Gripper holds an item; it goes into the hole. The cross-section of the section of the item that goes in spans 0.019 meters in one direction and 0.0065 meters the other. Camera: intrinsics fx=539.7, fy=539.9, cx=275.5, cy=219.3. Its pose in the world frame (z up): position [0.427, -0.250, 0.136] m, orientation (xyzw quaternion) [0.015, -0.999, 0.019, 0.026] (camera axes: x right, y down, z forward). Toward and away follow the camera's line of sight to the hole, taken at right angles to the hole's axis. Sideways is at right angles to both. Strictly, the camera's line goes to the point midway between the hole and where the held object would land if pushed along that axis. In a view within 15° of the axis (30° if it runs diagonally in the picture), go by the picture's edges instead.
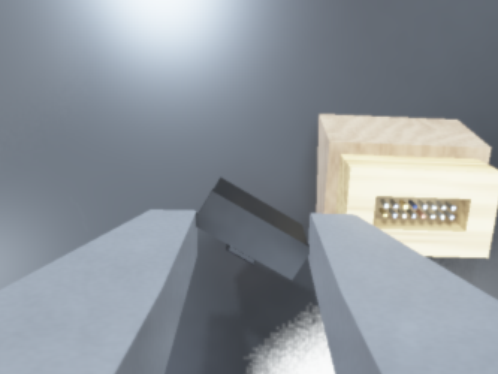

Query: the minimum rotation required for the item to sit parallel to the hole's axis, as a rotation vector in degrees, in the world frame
[-2, 0, 0]

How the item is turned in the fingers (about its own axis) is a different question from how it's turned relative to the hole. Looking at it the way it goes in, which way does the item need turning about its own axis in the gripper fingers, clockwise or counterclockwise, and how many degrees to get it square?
30° counterclockwise

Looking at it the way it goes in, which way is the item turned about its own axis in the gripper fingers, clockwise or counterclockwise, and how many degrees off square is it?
30° clockwise

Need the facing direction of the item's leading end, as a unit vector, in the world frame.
[-0.01, -0.33, -0.95]

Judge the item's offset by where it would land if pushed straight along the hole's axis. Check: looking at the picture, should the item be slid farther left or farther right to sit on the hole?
Farther right

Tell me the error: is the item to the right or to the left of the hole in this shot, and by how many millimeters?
To the left, 30 millimeters

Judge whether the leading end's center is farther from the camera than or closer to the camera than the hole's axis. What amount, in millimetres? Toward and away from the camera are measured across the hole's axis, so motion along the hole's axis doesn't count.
16 mm closer

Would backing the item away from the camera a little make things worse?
No

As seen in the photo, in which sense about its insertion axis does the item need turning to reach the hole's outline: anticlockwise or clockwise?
anticlockwise

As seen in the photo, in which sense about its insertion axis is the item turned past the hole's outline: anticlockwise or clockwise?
clockwise

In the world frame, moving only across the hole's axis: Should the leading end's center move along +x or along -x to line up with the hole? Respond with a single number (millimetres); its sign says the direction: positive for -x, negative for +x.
34

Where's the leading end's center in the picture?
(253,214)

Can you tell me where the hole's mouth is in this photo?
(421,214)

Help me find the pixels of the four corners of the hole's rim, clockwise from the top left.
(375,195), (471,198), (466,231), (372,229)

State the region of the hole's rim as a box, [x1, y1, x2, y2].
[372, 195, 471, 231]

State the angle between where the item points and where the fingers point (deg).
0

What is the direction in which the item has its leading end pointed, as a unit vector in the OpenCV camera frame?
[-0.03, -0.29, 0.96]

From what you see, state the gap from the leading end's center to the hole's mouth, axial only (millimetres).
0

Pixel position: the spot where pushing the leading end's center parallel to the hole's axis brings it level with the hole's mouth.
(253,213)
